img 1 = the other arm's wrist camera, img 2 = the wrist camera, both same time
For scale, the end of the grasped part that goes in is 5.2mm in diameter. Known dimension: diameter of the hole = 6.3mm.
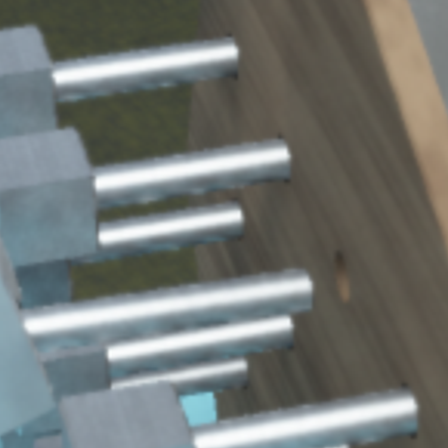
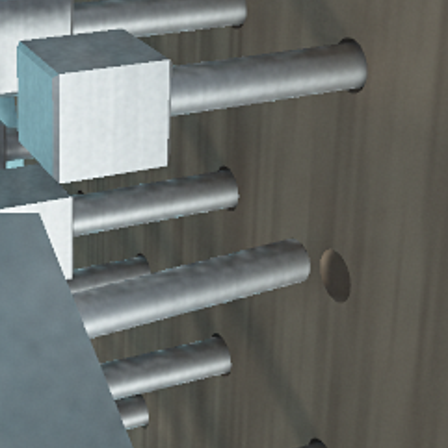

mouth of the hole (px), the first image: (341, 276)
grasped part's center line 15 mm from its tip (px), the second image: (188, 288)
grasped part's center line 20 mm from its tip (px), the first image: (143, 314)
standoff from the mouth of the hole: 0.35 cm
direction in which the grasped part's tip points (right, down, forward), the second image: [0.91, -0.15, 0.39]
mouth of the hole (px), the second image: (335, 276)
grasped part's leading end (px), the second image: (299, 259)
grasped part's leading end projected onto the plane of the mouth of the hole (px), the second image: (324, 253)

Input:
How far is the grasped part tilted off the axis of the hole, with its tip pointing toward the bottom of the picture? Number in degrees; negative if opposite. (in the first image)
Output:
+1

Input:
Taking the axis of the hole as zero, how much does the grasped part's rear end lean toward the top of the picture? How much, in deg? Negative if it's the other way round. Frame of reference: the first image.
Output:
+1

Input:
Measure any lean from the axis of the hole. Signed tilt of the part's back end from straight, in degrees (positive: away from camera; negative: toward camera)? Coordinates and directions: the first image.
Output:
-2°

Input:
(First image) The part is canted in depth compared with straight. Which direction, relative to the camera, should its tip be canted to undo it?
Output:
Toward the camera
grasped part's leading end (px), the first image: (309, 289)
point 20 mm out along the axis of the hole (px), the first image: (175, 304)
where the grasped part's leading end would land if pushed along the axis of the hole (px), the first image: (337, 284)

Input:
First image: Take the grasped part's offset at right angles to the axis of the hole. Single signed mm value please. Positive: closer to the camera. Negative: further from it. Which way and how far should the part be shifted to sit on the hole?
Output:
2.8

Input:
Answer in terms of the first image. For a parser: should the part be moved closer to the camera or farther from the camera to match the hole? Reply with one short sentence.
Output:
It should be moved closer to the camera.
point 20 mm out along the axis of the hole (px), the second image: (183, 309)
